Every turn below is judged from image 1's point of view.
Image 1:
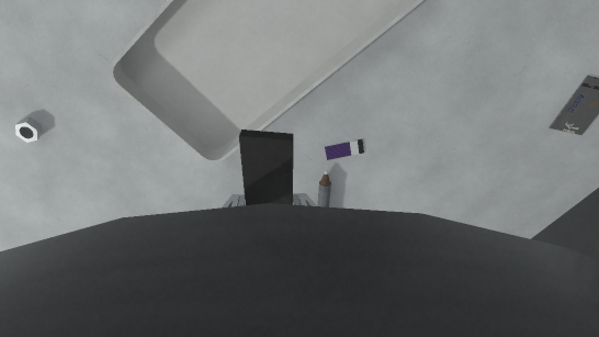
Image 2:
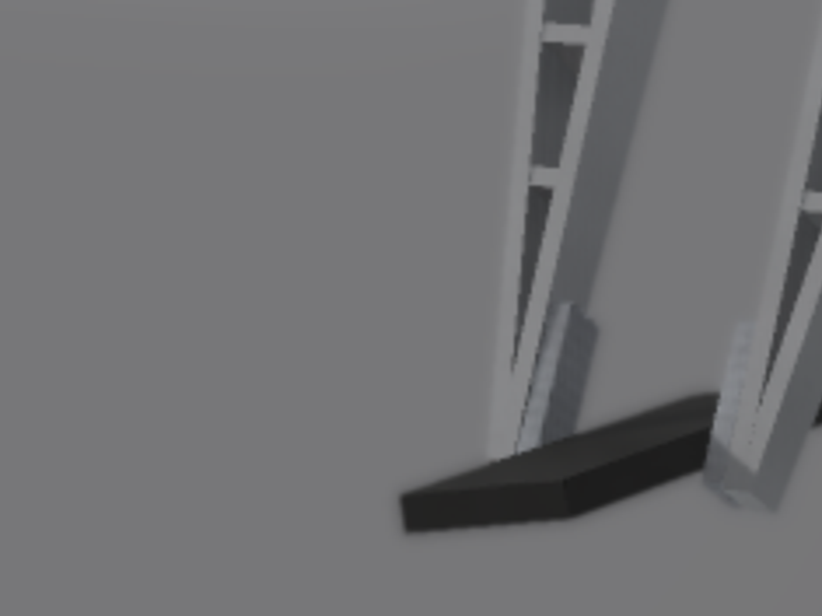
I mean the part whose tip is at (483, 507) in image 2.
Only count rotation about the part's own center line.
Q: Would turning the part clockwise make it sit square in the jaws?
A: No
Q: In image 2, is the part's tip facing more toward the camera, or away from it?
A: Toward
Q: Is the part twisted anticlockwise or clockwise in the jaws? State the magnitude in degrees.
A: 12° clockwise
